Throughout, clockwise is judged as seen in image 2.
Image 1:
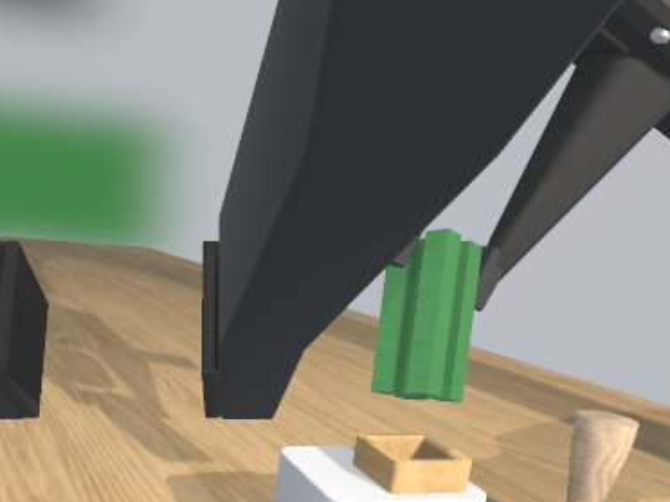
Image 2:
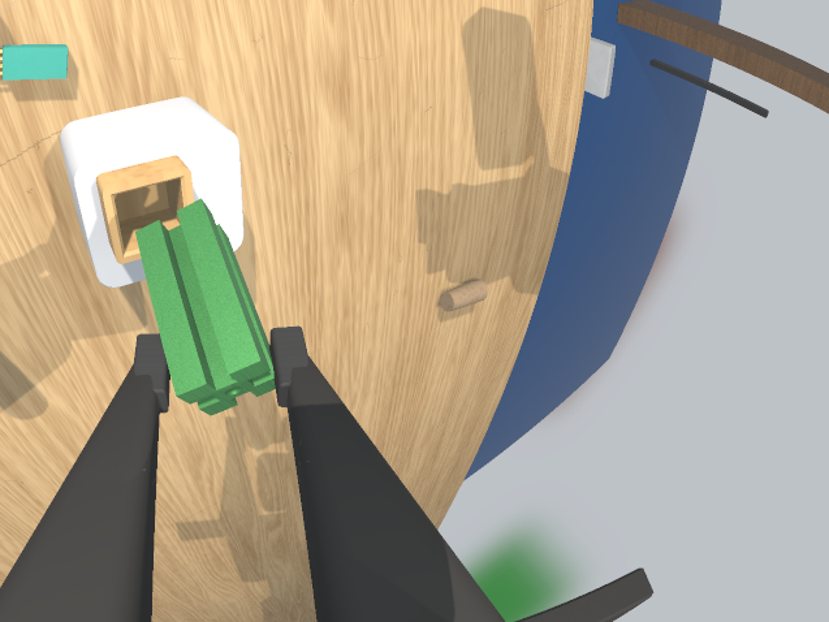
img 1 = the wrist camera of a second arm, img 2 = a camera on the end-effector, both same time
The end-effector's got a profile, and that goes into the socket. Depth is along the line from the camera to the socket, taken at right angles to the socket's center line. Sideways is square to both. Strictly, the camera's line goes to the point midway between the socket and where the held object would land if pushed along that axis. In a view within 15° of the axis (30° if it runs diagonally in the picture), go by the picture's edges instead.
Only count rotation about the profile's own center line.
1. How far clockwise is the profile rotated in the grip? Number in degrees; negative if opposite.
-21
